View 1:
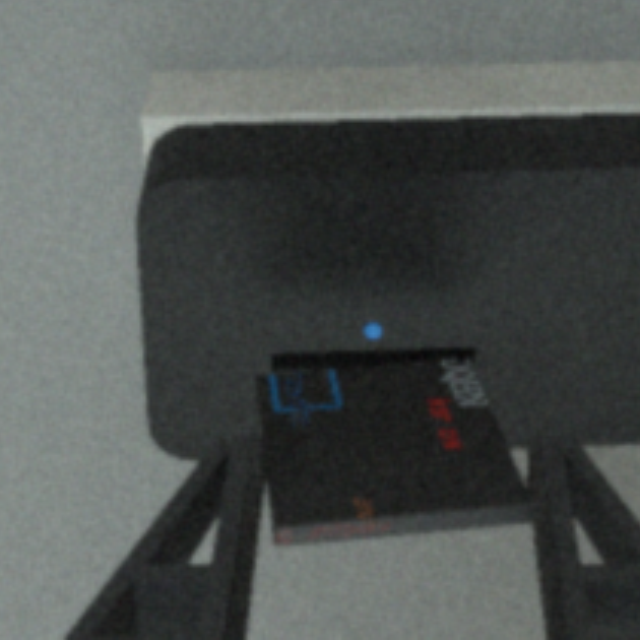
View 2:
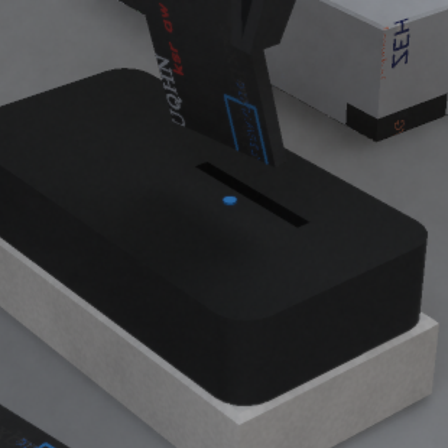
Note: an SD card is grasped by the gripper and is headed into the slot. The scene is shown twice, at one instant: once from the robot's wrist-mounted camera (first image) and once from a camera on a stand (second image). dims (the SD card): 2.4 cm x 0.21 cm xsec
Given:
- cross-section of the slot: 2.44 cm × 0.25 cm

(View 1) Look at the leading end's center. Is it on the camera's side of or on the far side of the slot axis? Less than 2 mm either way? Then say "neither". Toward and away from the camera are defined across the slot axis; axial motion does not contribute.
camera's side

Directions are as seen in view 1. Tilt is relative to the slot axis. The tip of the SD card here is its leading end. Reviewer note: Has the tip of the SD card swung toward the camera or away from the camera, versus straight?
The tip has swung 11° away from the camera.

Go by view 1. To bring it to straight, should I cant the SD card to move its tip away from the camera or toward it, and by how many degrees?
Tip toward the camera, 11°

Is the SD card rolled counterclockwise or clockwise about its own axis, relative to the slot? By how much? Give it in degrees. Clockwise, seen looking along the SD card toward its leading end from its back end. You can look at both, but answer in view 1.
0 deg

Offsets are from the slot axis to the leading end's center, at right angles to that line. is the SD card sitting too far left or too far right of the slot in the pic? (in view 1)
too far left

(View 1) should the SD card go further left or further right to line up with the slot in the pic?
further right
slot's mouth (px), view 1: (373, 358)
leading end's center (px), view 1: (362, 375)
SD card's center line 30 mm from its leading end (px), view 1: (402, 514)
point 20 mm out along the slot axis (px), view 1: (381, 469)
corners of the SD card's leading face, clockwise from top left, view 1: (254, 374), (468, 358), (468, 375), (255, 392)
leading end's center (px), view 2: (227, 141)
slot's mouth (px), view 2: (250, 193)
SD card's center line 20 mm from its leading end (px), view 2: (198, 15)
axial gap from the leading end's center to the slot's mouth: 11.3 mm
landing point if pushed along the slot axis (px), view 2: (227, 209)
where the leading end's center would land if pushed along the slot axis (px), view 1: (359, 317)
